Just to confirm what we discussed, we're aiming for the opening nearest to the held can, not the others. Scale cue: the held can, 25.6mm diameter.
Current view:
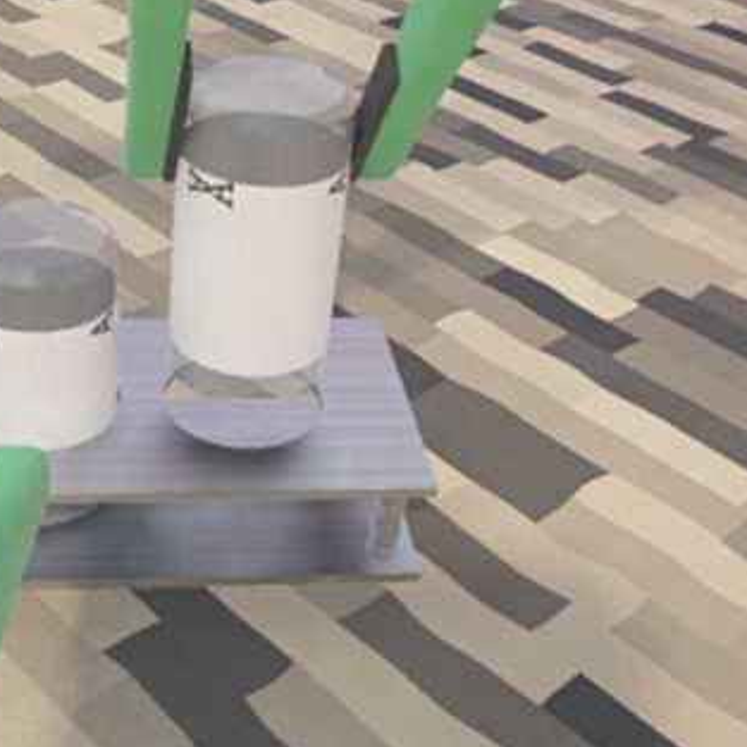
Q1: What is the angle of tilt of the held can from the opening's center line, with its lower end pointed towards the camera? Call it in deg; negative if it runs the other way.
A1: 0

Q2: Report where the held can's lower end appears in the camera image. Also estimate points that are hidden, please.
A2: (245, 367)

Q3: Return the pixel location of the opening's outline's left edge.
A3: (162, 390)

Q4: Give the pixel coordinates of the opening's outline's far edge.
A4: (246, 353)

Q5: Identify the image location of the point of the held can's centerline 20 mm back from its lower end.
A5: (254, 262)

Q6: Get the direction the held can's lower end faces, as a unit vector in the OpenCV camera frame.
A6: [-0.05, 0.82, 0.58]

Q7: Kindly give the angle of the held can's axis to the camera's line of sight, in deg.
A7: 55

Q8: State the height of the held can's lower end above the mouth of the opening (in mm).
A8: 6.6

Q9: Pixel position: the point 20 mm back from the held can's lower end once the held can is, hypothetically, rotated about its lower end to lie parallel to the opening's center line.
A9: (254, 262)

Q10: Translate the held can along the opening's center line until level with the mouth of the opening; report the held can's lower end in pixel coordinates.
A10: (242, 399)

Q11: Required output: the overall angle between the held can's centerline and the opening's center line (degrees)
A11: 0
